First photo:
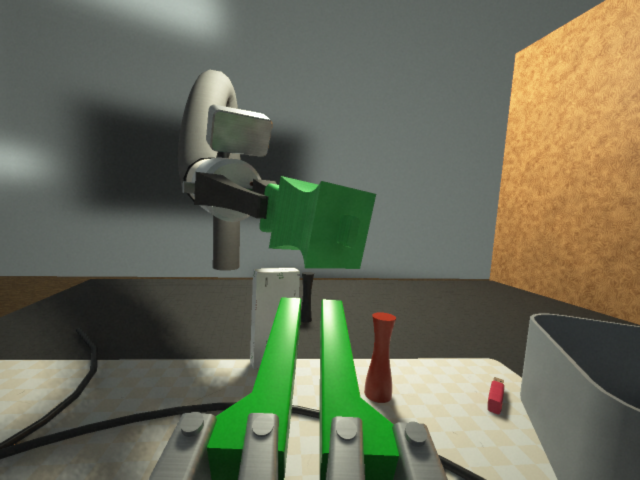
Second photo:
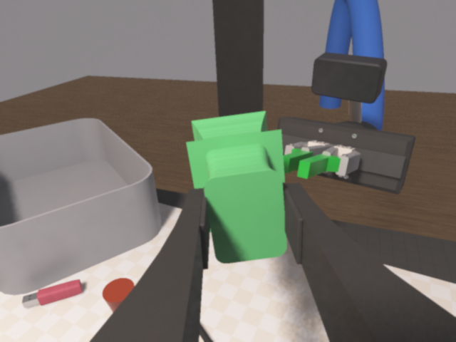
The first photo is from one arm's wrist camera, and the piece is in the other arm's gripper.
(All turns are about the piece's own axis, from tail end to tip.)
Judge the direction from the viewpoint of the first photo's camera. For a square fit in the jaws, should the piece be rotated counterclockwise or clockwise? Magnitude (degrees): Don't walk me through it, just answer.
4.5° counterclockwise
